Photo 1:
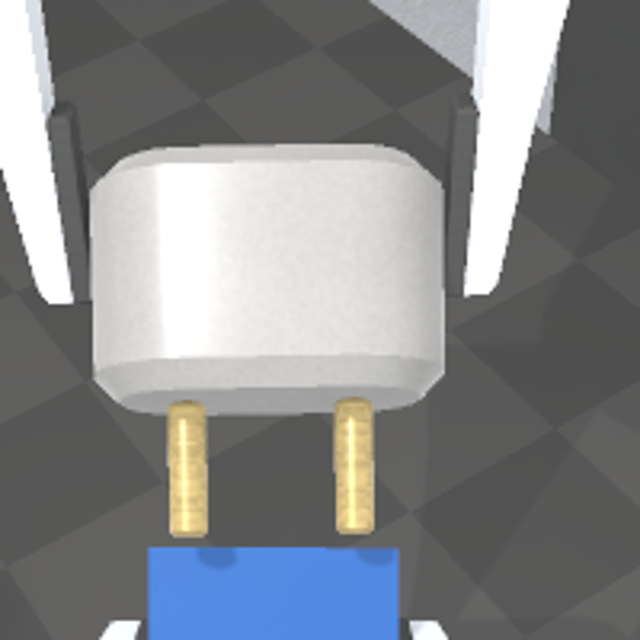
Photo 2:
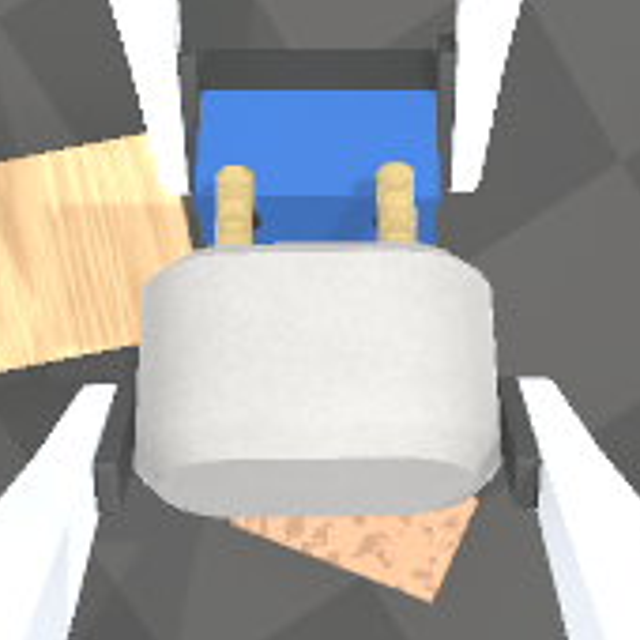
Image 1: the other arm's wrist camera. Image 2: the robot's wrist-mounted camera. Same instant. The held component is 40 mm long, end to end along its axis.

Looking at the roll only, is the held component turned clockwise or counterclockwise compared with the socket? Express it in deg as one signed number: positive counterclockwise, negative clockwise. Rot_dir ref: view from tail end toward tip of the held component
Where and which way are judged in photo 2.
0

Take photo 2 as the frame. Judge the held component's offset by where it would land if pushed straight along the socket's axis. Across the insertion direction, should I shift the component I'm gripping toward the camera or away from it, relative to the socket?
I should shift it away from the camera.

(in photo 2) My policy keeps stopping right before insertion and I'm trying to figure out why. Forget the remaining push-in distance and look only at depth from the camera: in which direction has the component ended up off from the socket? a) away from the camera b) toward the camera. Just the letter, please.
b
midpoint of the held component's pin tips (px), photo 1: [272, 535]
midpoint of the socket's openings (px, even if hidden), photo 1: [274, 549]
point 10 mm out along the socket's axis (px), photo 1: [274, 468]
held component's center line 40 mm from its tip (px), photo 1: [265, 179]
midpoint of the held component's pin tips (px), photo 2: [314, 171]
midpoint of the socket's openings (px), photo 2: [317, 221]
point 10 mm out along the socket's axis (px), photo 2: [316, 289]
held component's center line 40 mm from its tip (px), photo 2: [317, 485]
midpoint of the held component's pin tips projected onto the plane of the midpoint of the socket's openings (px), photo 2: [315, 162]
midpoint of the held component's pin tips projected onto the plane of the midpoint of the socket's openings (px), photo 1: [272, 545]
